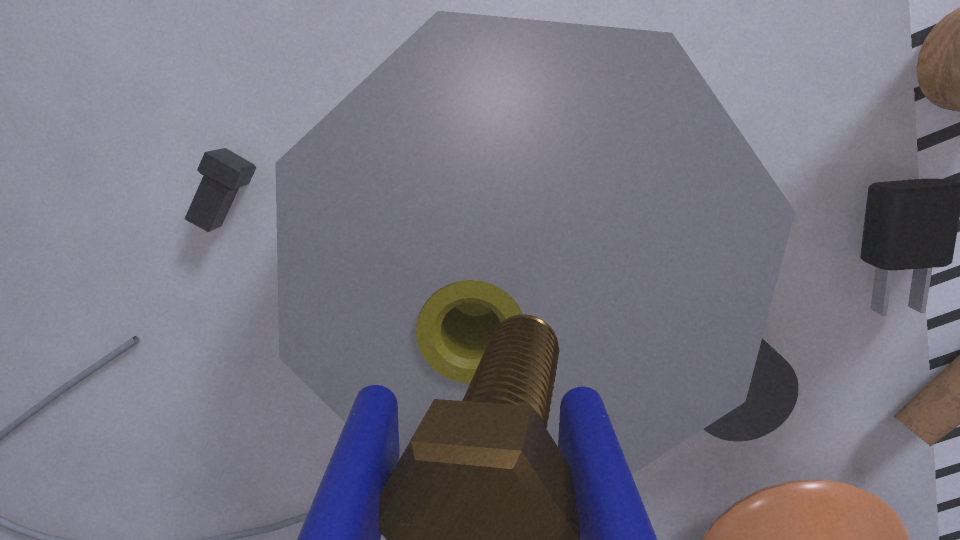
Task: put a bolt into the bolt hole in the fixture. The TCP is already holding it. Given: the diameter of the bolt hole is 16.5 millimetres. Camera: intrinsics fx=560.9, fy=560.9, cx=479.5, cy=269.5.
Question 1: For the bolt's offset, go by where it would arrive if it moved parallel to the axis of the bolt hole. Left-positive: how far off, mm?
-13.4 mm

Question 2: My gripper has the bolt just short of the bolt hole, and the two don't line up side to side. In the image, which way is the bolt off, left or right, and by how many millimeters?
Right, 13.4 mm

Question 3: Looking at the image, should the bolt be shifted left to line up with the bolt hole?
Yes

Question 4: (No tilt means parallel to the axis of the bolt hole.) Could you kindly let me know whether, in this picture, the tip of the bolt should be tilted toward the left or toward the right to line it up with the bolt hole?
The tip should be tilted toward the left.

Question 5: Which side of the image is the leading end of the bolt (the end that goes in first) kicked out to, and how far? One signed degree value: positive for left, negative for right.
-10°

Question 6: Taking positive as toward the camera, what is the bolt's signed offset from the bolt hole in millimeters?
+5.5 mm

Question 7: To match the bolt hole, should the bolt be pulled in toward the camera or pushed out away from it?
Pushed out

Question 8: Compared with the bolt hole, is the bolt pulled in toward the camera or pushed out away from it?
Pulled in
